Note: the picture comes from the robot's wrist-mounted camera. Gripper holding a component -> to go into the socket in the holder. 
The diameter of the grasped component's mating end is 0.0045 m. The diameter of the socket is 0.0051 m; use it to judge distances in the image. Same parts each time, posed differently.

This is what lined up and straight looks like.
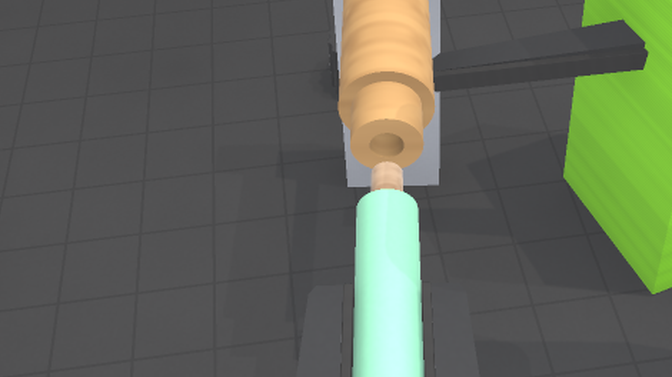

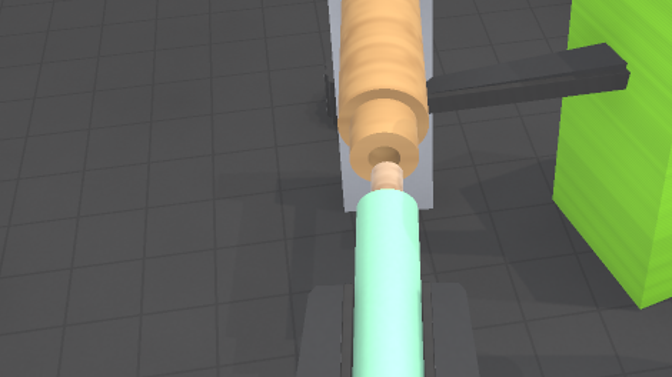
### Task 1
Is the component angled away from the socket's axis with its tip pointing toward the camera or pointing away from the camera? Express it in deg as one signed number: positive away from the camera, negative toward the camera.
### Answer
-3.0
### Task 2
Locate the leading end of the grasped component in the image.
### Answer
(387, 172)
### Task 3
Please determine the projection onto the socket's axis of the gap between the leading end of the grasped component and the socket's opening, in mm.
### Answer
10.3

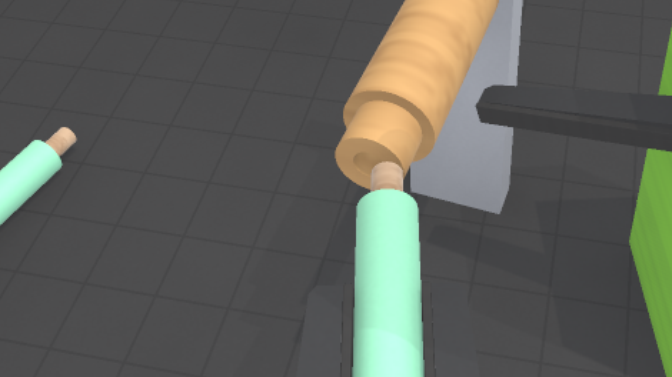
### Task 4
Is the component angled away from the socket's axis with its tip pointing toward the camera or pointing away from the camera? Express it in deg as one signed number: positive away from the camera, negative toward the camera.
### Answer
8.0
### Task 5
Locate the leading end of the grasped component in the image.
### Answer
(387, 172)
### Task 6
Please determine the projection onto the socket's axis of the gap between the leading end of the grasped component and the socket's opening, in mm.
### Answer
1.7

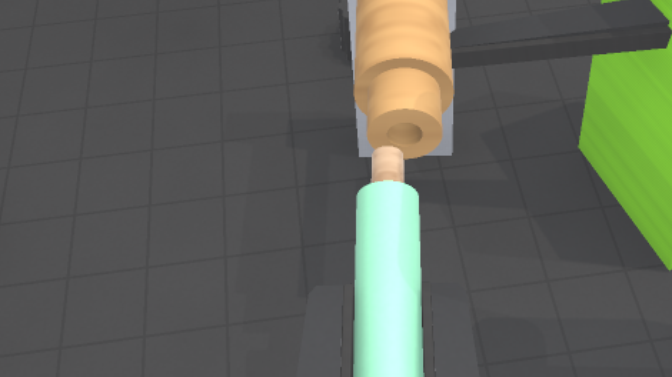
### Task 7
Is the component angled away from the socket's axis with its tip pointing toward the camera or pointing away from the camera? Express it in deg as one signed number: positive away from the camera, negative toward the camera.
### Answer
-5.5
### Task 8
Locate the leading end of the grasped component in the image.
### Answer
(387, 154)
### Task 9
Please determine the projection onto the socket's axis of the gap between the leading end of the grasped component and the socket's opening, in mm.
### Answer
3.4
